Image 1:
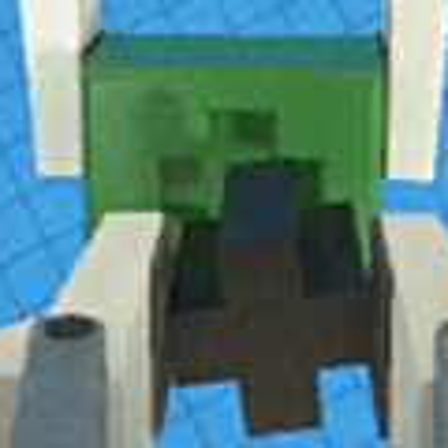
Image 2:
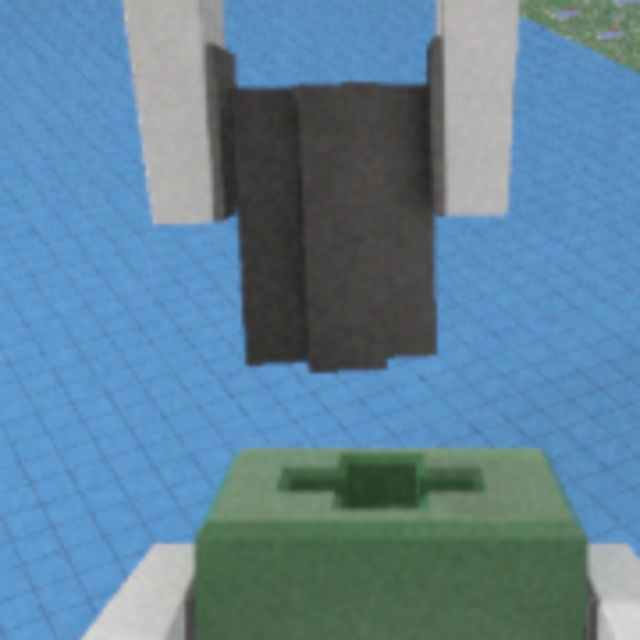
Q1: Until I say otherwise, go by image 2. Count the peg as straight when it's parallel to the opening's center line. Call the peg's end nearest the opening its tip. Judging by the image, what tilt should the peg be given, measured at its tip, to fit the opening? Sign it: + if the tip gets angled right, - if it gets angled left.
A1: -2°
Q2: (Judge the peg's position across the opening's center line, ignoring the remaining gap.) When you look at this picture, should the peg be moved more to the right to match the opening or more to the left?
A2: right
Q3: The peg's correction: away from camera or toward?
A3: Toward the camera.
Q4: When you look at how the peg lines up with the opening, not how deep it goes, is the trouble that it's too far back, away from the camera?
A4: Yes
